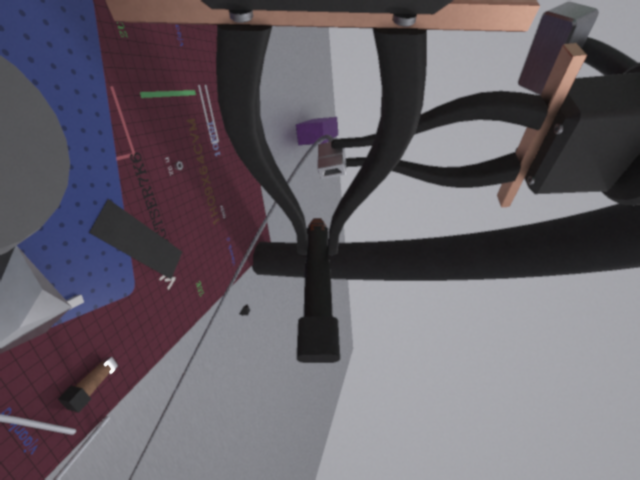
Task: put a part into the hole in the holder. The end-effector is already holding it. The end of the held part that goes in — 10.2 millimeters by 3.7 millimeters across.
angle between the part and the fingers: 80 deg
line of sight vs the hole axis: 42 deg
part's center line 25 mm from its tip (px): [317, 252]
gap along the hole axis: 26.0 mm
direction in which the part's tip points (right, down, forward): [-0.01, -0.71, 0.70]
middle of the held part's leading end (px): [317, 219]
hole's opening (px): [331, 172]
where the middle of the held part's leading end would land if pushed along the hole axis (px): [318, 186]

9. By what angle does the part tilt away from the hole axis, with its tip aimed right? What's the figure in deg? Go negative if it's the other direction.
-2

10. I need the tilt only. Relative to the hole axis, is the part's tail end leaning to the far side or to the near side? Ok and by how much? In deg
8 deg to the near side

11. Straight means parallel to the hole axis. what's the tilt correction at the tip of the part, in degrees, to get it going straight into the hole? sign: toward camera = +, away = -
+8°

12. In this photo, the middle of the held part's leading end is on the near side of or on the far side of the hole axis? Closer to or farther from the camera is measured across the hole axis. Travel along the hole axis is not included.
far side

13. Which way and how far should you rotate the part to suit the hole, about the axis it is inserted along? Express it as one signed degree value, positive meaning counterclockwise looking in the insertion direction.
+16°

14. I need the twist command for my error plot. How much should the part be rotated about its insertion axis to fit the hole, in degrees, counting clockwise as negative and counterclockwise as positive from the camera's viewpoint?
16°
